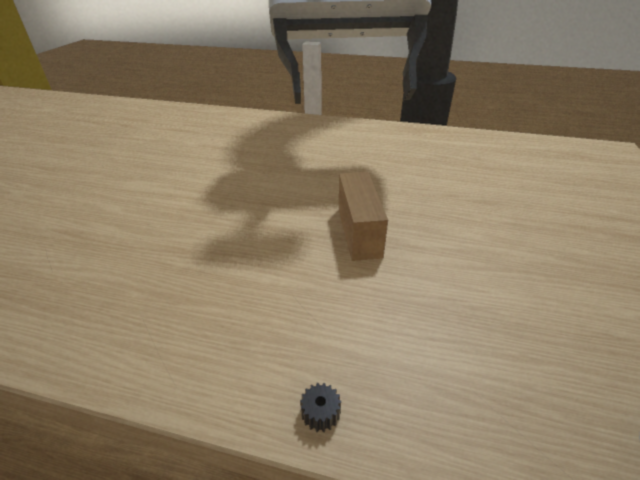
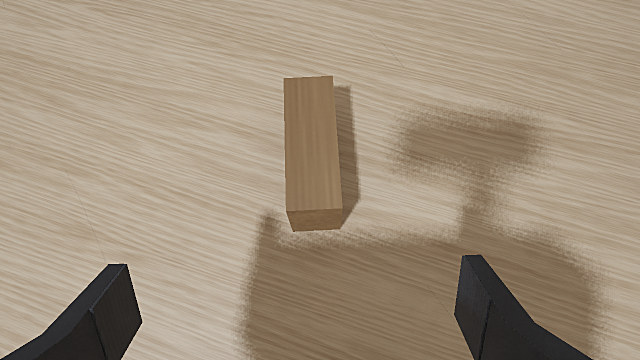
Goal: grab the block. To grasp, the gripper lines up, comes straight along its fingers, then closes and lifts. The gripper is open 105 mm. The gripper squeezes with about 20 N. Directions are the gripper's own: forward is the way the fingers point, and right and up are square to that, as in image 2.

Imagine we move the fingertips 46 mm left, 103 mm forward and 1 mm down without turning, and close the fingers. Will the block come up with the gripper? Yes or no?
No

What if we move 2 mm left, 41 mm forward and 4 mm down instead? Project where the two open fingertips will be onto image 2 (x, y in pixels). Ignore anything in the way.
(175, 237) and (420, 231)

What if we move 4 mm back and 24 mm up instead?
(113, 237) and (470, 228)

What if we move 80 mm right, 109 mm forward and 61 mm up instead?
(353, 56) and (555, 50)

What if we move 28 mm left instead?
(49, 295) and (369, 288)

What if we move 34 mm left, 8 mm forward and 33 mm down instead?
(74, 351) and (350, 345)

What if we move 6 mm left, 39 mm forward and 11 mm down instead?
(167, 254) and (412, 248)
